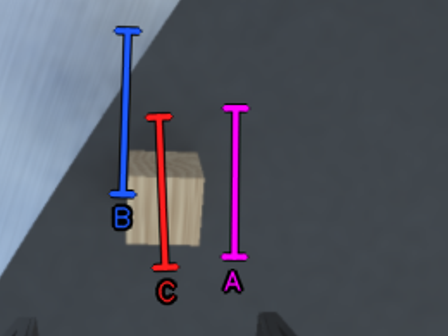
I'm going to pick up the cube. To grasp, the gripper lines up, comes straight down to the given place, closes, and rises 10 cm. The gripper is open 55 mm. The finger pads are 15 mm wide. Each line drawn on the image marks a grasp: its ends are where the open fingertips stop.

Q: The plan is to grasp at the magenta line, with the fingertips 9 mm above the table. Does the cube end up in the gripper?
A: No
